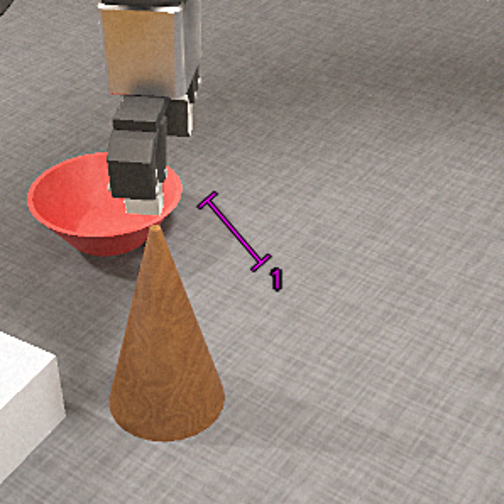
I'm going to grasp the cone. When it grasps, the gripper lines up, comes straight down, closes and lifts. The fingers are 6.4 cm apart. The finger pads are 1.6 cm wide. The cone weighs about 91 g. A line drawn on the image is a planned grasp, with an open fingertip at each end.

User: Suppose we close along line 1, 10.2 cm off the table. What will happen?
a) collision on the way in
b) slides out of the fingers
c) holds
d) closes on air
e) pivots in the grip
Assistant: d
